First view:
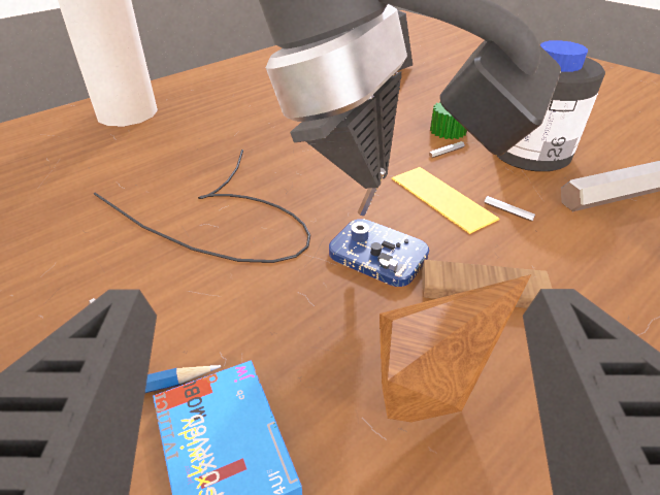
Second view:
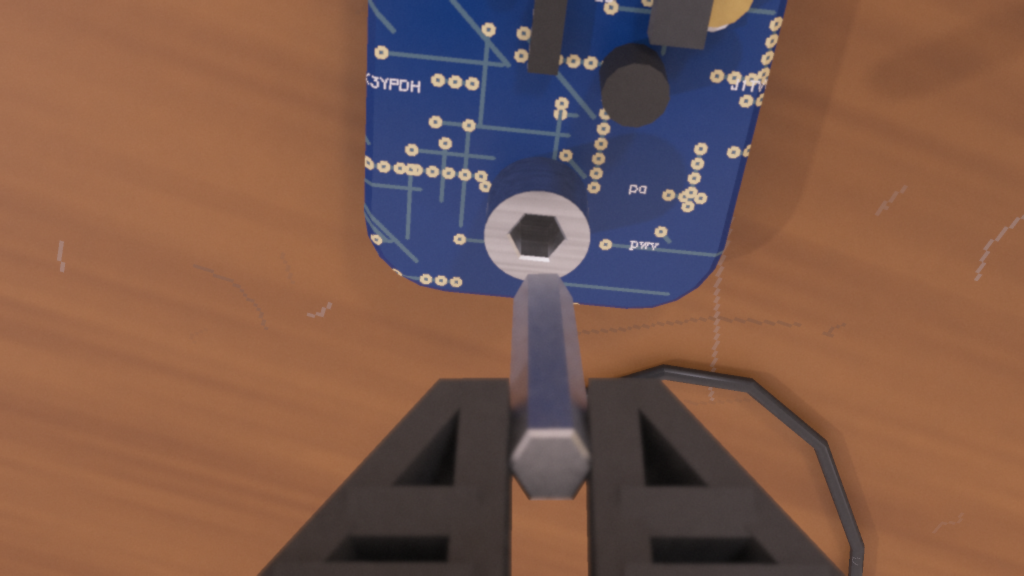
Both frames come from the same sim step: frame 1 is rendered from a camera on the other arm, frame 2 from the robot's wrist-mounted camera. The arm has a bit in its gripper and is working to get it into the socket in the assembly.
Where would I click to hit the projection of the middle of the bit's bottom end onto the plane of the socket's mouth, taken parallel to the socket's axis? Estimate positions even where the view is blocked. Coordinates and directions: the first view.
x=360, y=228
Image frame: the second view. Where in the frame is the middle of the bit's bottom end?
x=542, y=297
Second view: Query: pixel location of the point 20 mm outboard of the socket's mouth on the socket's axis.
x=535, y=352
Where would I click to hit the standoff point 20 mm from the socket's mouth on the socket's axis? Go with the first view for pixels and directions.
x=361, y=202
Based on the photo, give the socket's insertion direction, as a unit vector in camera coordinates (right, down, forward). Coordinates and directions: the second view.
[0.03, -0.56, 0.83]
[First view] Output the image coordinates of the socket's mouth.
x=360, y=227
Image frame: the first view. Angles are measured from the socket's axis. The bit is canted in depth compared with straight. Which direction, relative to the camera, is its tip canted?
Away from the camera
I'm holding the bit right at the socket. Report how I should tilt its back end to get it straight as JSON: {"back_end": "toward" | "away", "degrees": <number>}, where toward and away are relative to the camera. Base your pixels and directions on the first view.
{"back_end": "away", "degrees": 7}
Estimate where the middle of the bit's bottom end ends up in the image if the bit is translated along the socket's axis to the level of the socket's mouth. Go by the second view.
x=543, y=233
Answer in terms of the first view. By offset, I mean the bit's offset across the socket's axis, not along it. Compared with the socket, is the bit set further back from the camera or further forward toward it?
Further forward
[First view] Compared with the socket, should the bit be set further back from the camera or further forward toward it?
Further back
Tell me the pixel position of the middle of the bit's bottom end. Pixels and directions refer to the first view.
x=361, y=213
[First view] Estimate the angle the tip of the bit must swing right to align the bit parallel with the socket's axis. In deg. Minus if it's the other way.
16
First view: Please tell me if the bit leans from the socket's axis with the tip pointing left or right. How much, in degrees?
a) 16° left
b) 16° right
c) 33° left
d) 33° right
a
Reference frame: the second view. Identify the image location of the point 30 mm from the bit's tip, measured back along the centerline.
x=549, y=427
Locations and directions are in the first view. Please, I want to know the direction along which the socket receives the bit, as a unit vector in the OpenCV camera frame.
[0.01, 0.76, 0.65]
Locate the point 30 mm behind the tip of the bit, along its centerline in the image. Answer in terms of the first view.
x=377, y=178
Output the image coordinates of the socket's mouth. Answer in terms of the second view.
x=537, y=237
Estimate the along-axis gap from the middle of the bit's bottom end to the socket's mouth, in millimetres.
12.0 mm
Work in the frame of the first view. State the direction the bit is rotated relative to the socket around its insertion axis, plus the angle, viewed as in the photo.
counterclockwise, 7°
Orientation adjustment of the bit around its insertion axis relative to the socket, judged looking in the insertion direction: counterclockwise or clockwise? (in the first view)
clockwise
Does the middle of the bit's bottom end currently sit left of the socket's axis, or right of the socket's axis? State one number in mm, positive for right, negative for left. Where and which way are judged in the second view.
0.6
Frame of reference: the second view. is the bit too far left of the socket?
no
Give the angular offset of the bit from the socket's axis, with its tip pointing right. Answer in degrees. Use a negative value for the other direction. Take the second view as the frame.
-1
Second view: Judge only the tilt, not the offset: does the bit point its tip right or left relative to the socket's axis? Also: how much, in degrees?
left, 1°
